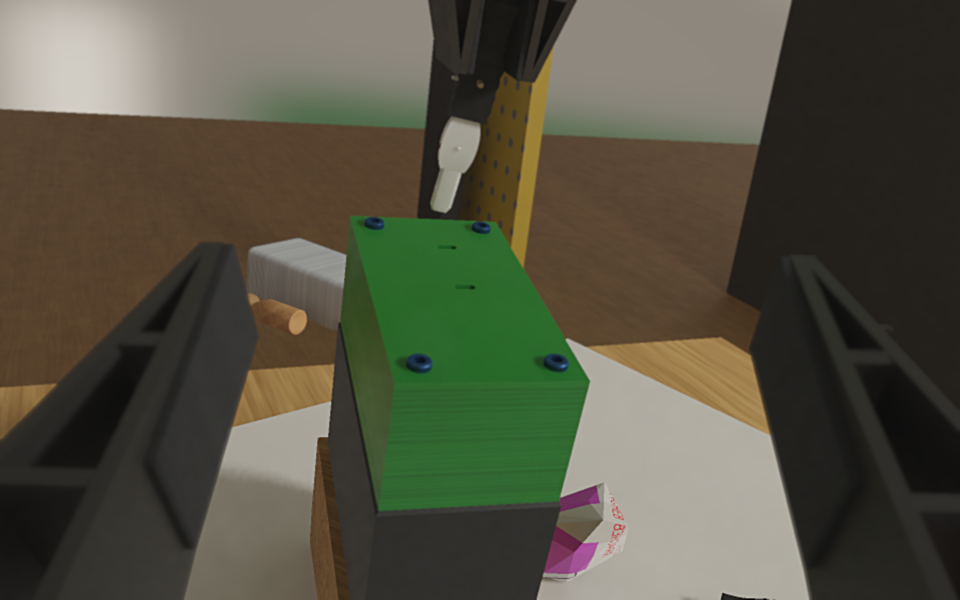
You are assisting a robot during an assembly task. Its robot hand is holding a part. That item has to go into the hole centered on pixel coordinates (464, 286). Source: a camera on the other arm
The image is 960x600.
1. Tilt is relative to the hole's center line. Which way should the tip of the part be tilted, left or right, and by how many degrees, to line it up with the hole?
Right, 8 degrees
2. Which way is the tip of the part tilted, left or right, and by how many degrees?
Left, 8 degrees
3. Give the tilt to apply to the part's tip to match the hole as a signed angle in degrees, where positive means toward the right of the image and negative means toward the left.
+8°
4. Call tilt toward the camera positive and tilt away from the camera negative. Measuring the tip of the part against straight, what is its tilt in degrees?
-2°
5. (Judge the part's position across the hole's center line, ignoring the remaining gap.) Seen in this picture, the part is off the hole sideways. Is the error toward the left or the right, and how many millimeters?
Toward the left, 8 mm
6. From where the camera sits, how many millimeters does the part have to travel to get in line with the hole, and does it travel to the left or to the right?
8 mm, to the right
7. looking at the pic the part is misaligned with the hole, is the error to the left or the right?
to the left
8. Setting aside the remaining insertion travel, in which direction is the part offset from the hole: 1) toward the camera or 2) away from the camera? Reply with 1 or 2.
2
